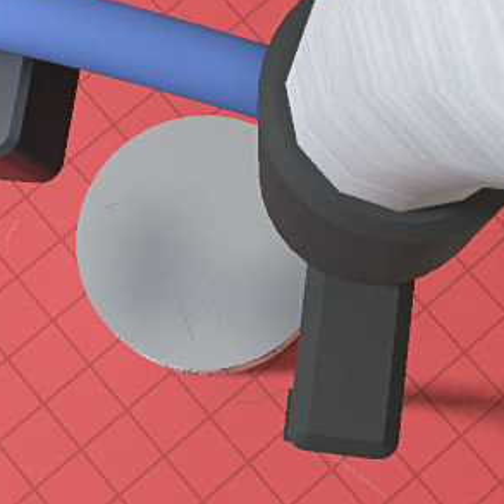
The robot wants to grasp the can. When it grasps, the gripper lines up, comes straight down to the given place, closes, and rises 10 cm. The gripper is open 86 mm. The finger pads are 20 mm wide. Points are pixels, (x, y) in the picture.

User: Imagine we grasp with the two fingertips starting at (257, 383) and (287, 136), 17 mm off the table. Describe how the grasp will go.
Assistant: It's held firmly, and lifts cleanly.
